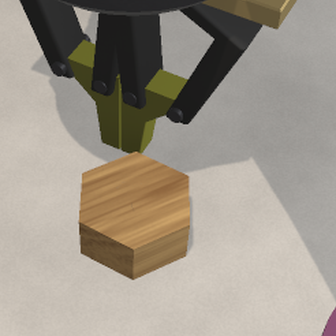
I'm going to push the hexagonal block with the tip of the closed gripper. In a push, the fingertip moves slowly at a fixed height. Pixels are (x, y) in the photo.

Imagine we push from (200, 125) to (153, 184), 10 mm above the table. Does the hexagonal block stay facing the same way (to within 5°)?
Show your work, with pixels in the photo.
In the photo, it goes mostly down.
The center of mass is at (134, 214).
The push's line passes through the center of mass.
Pushing down, through the center of mass, slides it with almost no turn.
Answer: Yes.
